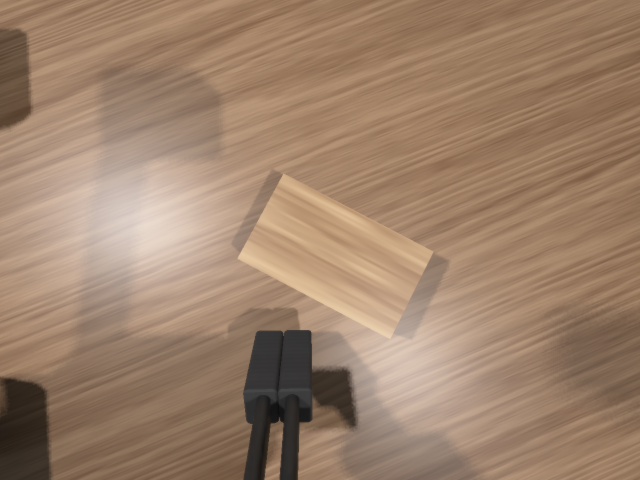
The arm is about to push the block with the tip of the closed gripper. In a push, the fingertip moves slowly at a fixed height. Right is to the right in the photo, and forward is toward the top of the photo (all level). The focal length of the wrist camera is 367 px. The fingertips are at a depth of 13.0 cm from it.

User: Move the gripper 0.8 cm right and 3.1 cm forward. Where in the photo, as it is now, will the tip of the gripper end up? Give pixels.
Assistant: (306, 256)

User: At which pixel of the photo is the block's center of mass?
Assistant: (334, 256)

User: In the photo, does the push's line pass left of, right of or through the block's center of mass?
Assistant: Left of it

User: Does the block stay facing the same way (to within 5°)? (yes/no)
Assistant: no

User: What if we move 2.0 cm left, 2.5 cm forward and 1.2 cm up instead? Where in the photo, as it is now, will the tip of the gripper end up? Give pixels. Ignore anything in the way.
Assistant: (221, 275)

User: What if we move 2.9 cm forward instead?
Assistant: (285, 261)

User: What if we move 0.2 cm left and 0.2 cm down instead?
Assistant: (278, 343)
